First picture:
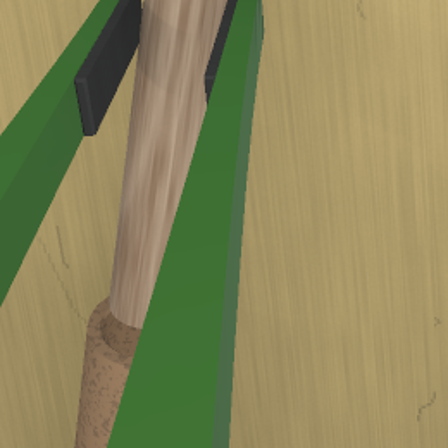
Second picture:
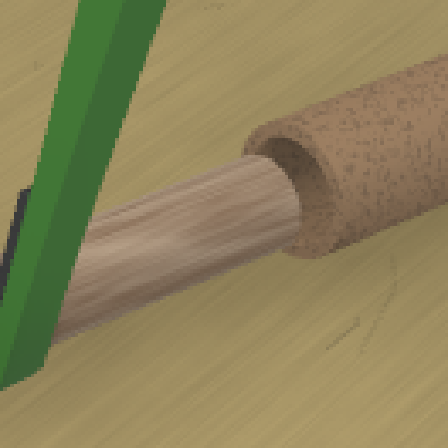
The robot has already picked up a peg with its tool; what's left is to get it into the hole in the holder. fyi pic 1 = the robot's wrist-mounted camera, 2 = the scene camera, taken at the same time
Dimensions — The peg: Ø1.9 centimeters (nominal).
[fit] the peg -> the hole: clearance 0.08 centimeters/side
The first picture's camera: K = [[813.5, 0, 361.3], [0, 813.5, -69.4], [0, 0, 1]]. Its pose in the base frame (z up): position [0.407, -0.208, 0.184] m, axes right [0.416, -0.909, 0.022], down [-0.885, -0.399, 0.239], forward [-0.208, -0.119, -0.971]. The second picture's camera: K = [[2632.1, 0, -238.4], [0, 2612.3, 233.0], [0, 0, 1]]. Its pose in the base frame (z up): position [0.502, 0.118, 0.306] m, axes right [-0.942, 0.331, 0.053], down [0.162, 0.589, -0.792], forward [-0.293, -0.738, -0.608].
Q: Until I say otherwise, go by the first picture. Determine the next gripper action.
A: It's lined up and straight, so slide it straight in.
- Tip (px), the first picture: (149, 303)
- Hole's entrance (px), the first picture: (147, 324)
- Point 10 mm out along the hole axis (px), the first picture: (151, 288)
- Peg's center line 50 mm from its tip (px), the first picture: (173, 115)
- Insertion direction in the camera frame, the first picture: [-0.17, 0.96, 0.23]
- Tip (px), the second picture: (268, 200)
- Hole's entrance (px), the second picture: (290, 191)
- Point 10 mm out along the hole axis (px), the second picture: (251, 206)
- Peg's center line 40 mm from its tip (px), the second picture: (106, 266)
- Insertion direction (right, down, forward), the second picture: [0.83, -0.31, 0.47]
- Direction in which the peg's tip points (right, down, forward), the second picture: [0.83, -0.31, 0.47]
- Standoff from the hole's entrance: 6 mm
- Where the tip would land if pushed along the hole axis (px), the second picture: (290, 191)
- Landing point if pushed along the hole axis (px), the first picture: (146, 323)
